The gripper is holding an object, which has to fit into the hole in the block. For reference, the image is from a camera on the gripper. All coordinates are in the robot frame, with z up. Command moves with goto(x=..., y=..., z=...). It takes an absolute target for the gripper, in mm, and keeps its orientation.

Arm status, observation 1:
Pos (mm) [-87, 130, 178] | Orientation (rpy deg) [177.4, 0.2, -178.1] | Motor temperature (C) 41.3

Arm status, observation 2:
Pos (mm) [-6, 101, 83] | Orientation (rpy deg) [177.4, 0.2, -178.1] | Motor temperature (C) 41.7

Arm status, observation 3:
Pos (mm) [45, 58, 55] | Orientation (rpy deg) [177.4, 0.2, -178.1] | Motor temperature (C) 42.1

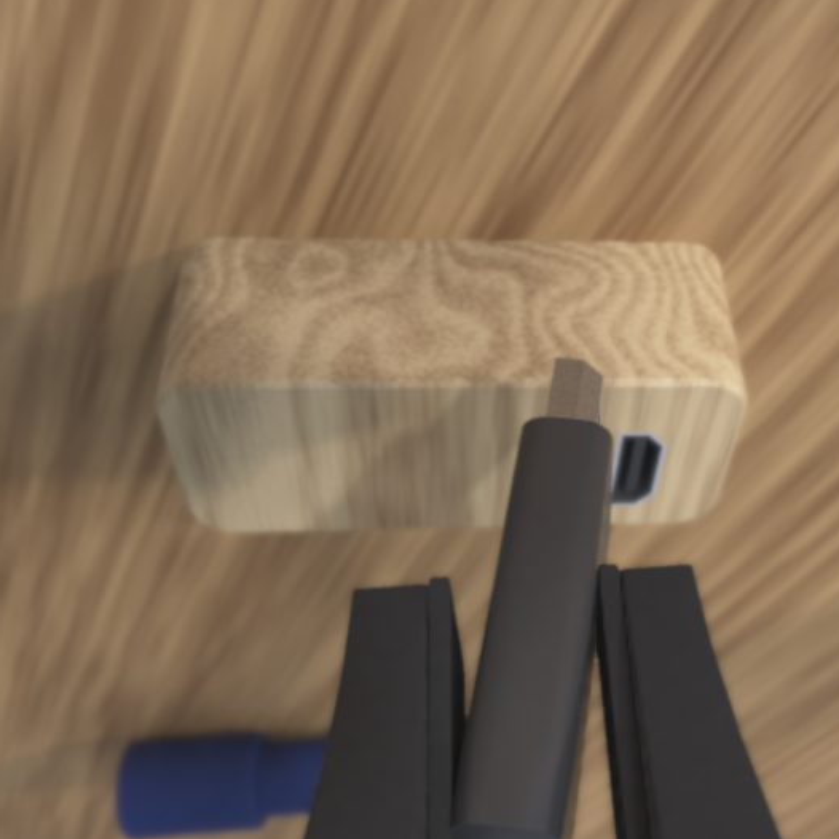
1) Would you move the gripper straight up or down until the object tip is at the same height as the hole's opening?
goto(x=45, y=58, z=44)
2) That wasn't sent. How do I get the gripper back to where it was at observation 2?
goto(x=-6, y=101, z=83)
